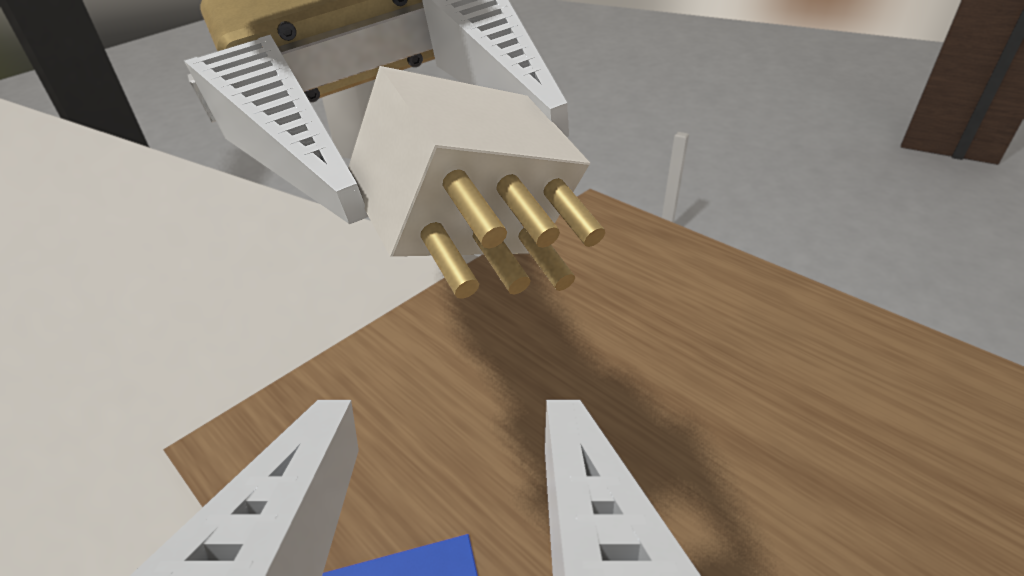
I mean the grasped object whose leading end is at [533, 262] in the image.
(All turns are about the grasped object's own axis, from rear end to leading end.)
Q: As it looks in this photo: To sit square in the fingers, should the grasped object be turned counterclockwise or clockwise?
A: counterclockwise
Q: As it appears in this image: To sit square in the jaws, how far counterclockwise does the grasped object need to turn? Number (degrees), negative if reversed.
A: 30
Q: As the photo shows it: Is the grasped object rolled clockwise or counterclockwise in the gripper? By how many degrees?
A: 30° clockwise
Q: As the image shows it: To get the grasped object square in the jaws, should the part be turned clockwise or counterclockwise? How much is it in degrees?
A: 30° counterclockwise
